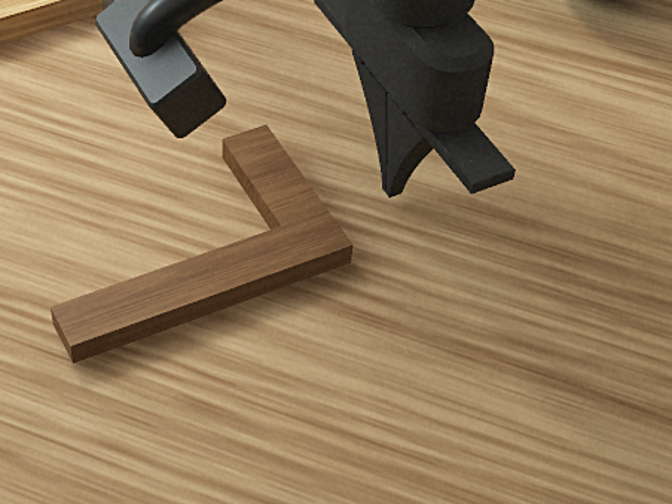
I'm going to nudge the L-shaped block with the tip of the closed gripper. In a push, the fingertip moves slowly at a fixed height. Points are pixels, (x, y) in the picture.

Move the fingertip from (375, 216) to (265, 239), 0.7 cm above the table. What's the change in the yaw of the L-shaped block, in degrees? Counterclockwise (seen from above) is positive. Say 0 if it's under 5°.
0
